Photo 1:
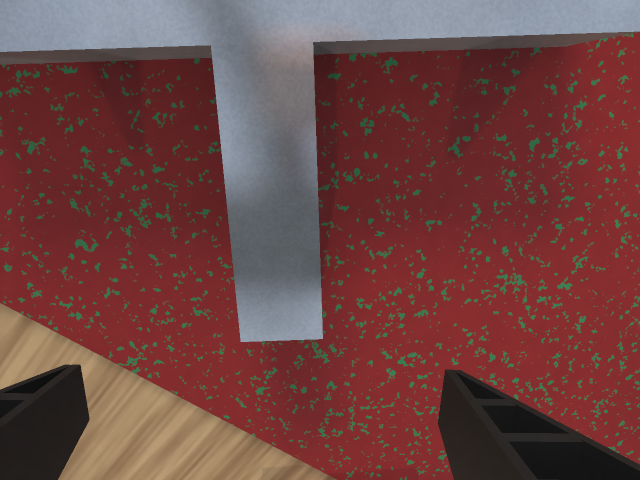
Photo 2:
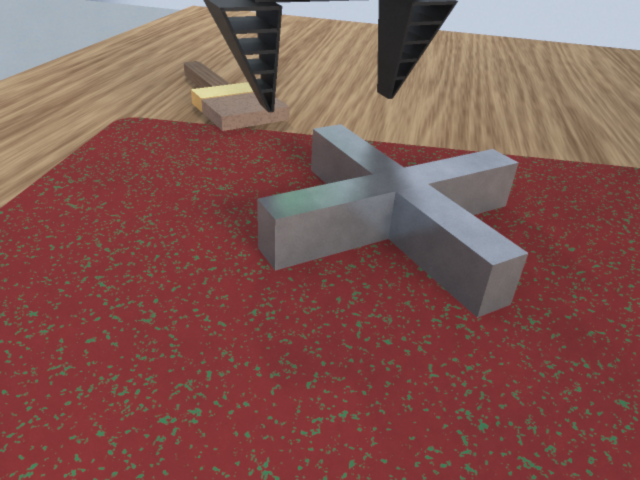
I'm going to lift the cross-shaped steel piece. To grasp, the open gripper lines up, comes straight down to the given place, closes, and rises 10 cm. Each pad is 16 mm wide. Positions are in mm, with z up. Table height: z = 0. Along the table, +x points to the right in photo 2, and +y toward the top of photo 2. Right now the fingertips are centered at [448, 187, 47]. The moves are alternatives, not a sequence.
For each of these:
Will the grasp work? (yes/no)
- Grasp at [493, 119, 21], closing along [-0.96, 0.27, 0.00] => no
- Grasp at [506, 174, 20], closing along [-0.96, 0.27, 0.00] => no
